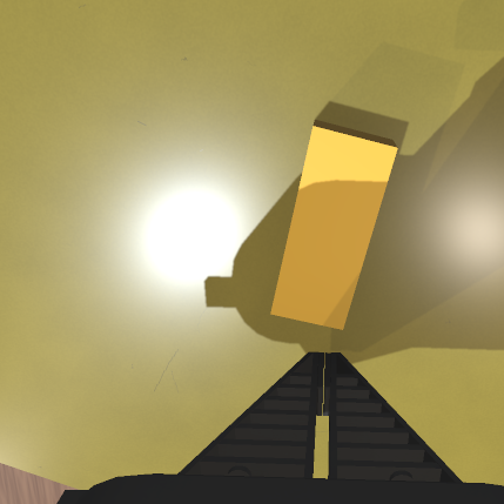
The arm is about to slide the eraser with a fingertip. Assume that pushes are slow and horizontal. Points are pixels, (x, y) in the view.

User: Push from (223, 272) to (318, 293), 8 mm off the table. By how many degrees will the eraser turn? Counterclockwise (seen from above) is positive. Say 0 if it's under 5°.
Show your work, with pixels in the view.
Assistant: In the view, it goes mostly right.
The center of mass is at (329, 229).
The push's line passes below the center of mass.
Pushing right, below the center of mass, turns it counterclockwise.
Answer: 32
